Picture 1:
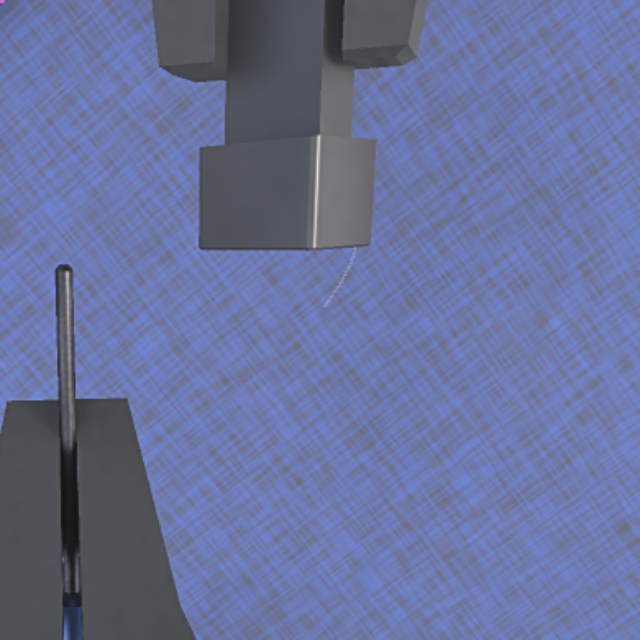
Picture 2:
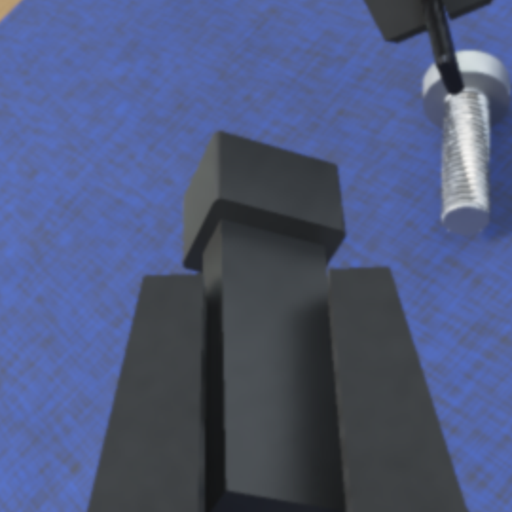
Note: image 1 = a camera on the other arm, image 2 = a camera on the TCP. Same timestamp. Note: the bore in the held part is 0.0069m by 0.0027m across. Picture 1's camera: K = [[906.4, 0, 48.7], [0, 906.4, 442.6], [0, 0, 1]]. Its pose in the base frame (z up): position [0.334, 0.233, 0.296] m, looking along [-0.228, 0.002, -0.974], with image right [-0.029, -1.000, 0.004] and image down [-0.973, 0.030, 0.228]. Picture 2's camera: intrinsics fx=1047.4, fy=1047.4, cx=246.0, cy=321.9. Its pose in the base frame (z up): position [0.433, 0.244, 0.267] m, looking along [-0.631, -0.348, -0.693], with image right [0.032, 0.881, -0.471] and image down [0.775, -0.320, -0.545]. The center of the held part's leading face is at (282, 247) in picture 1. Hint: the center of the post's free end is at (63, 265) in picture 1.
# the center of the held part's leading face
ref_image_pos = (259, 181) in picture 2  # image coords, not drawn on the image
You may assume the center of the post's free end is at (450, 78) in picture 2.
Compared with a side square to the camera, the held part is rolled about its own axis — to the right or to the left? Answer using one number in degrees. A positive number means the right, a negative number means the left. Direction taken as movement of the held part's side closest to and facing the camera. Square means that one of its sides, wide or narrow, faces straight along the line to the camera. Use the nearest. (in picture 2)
+24.3
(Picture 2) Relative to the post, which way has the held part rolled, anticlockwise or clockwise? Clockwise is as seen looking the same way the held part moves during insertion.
anticlockwise
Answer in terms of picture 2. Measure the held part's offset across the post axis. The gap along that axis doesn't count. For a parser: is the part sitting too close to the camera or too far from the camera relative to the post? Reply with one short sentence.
It is too far from the camera.
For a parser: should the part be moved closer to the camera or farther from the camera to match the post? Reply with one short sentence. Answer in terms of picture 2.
It should be moved closer to the camera.
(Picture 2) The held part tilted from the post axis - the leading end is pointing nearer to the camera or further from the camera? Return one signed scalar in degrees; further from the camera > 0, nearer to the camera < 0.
-0.8
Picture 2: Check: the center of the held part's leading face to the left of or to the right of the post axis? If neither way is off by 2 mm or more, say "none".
left
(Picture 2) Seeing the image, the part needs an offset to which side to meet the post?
The right
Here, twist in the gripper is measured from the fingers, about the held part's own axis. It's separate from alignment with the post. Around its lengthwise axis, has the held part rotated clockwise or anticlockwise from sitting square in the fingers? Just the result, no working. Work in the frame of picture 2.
clockwise
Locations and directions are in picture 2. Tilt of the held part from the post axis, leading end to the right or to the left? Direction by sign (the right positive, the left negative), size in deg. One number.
-0.3
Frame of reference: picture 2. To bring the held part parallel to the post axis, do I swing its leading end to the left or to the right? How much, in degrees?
right, 0.3°
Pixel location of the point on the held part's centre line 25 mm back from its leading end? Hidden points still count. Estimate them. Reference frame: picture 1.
(289, 32)
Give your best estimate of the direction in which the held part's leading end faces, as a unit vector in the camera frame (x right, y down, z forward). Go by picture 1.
[0.03, 0.97, 0.24]
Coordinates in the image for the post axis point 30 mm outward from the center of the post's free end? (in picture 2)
(493, 256)
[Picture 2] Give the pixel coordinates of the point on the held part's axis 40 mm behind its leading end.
(273, 436)
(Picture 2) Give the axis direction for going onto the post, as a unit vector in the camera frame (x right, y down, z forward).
[-0.02, -0.76, 0.65]
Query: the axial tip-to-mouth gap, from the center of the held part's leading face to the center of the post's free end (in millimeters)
1 mm
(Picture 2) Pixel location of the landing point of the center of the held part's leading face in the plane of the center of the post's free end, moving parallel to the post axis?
(259, 175)
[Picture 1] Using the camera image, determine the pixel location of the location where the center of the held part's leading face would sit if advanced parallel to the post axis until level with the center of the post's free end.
(282, 257)
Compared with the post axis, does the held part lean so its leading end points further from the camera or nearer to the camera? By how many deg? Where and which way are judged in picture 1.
nearer, 0.8°
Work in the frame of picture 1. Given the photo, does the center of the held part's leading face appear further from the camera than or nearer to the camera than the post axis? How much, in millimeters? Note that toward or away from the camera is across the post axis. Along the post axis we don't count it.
further, 6 mm
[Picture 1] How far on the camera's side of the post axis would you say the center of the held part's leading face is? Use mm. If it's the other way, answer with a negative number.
-6
